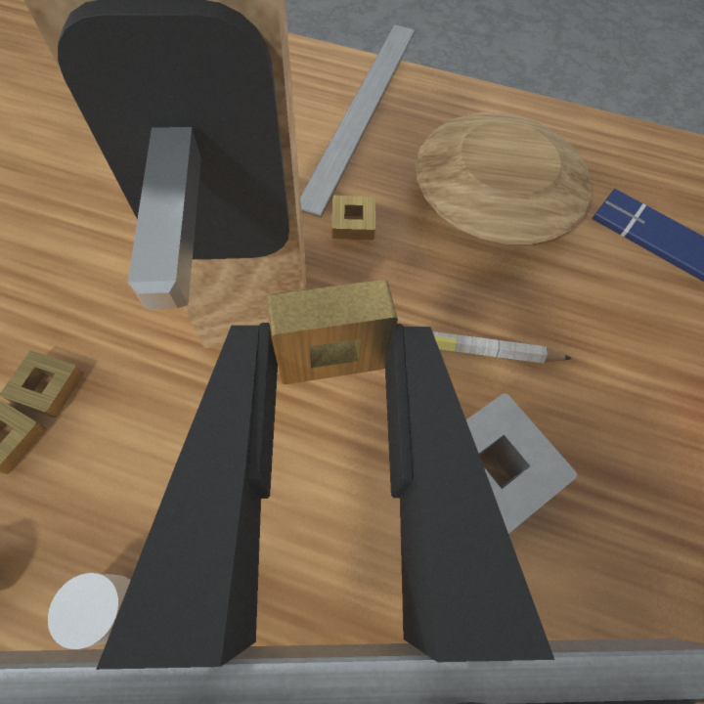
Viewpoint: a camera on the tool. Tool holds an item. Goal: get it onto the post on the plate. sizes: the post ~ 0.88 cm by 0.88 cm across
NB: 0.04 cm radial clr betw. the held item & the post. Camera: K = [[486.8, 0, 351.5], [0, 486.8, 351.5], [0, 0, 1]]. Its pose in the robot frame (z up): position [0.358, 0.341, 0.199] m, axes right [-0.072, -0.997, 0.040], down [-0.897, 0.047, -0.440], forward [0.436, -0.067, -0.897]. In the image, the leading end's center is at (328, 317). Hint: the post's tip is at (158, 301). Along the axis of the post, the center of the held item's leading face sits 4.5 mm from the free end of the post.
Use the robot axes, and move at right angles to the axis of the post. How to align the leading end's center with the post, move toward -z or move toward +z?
+z
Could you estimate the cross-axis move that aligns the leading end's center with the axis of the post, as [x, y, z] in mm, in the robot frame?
[0.0, 32.6, 1.1]
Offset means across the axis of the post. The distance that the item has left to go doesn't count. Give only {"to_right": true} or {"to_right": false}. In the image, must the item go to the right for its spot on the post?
{"to_right": false}
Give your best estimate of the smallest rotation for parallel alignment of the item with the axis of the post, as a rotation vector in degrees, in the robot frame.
[0, 0, -7]
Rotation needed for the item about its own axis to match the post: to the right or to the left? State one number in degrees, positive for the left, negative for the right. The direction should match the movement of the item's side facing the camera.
0
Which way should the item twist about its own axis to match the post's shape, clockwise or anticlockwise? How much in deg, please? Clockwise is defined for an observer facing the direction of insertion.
0°
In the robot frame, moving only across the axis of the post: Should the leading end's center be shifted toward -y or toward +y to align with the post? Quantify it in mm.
32.6 mm +y
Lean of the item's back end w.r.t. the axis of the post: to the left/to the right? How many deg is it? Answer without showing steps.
6° right
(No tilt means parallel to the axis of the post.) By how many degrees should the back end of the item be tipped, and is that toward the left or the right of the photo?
6°, toward the left.
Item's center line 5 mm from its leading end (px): (332, 339)
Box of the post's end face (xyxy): [138, 292, 177, 309]
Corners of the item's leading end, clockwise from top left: (265, 294), (388, 277), (377, 335), (277, 350)
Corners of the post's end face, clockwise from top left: (138, 293), (169, 292), (177, 308), (148, 309)
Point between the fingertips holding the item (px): (331, 341)
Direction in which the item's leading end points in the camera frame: [-0.18, -0.89, 0.43]
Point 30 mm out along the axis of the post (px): (140, 454)
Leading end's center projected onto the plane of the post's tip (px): (326, 297)
